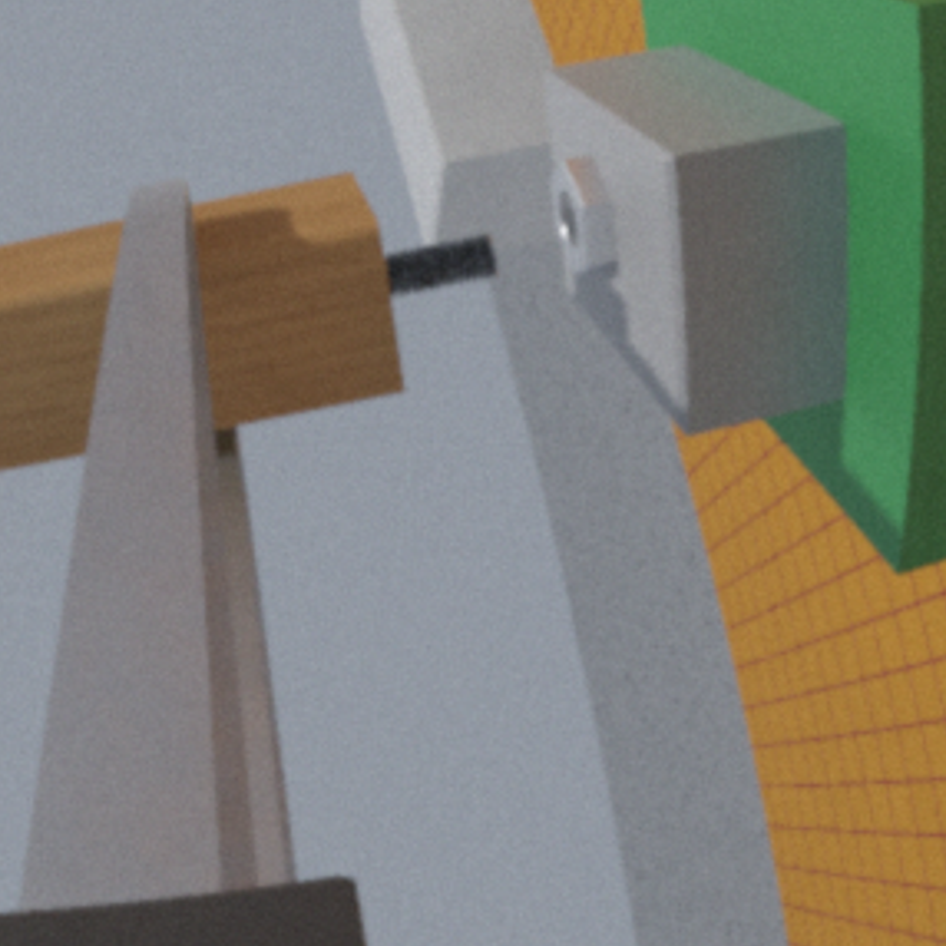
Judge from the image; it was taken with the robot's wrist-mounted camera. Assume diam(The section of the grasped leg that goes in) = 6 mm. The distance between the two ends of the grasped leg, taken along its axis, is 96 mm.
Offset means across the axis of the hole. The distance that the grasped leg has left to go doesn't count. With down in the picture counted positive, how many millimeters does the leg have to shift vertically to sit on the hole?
-2 mm
